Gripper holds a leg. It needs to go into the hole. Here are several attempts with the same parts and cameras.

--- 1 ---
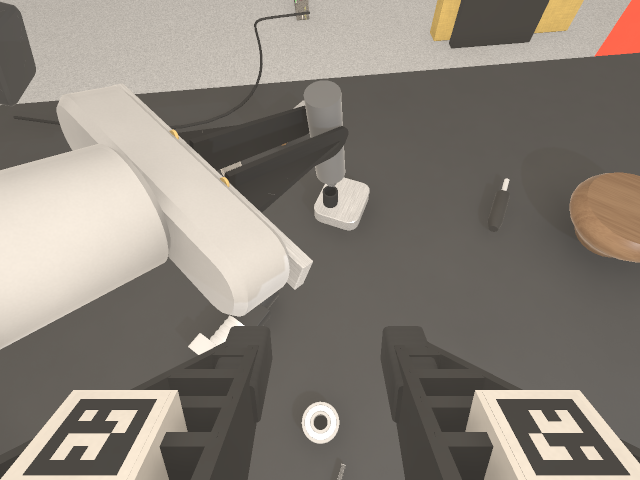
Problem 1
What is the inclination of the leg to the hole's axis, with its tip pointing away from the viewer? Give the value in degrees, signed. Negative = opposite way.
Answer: 5

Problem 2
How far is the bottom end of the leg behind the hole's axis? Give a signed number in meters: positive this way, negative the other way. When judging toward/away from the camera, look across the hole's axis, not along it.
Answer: -0.0011

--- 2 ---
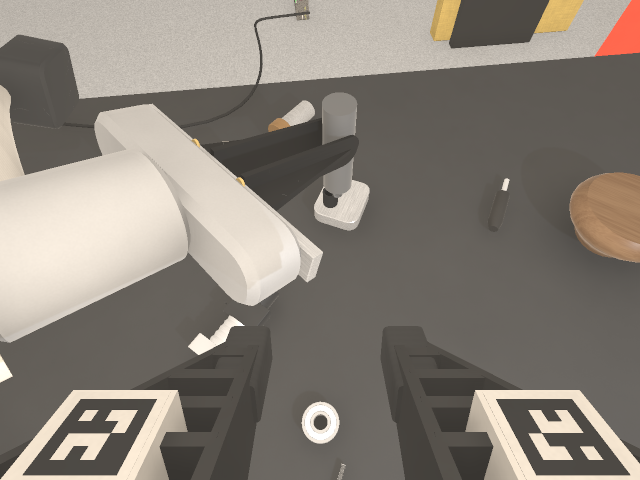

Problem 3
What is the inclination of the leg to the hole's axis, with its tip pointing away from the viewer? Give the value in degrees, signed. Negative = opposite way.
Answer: 0

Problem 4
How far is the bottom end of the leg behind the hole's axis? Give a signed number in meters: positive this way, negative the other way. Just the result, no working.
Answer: -0.0027

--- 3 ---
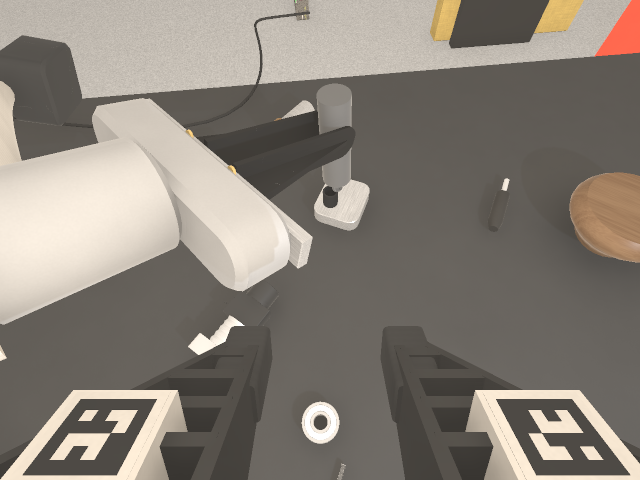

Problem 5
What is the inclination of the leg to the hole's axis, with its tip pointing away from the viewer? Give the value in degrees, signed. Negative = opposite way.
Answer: -1

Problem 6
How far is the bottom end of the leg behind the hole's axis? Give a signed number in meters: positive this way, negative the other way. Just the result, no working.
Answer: 0.0010
